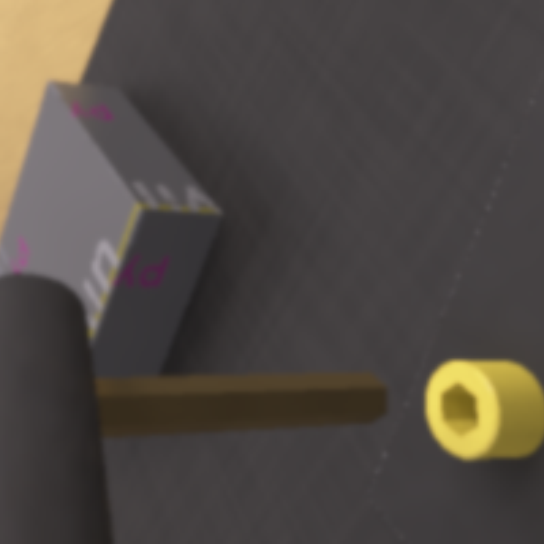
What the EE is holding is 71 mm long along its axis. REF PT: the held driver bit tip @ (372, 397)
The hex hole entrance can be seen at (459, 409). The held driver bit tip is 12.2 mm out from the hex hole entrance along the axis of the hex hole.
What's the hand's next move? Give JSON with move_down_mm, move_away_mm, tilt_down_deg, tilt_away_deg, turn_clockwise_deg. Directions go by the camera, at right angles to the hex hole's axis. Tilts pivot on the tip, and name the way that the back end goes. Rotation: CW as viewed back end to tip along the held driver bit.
{"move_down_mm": 1.6, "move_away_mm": -2.7, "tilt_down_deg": -1, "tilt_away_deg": 5, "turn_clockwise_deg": 0}
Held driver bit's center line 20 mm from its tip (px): (256, 402)
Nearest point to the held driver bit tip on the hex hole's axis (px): (388, 410)
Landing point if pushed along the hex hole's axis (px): (443, 397)
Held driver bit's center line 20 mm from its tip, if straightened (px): (247, 398)
